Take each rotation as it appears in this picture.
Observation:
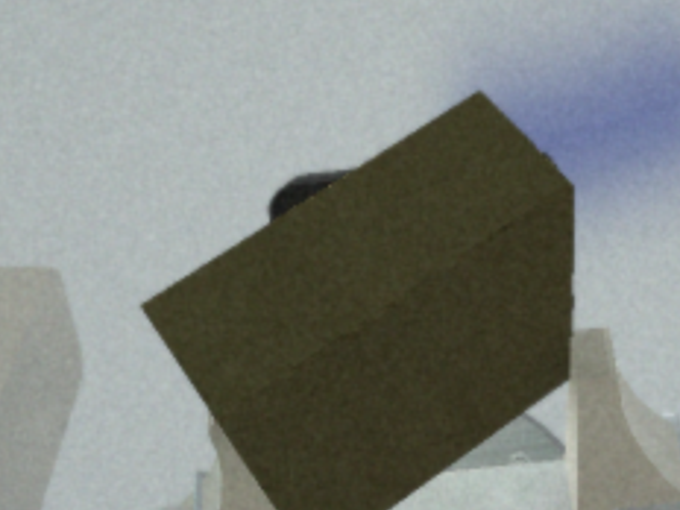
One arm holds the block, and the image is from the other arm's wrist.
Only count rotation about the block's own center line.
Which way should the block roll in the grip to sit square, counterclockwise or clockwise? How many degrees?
Clockwise, 31 deg
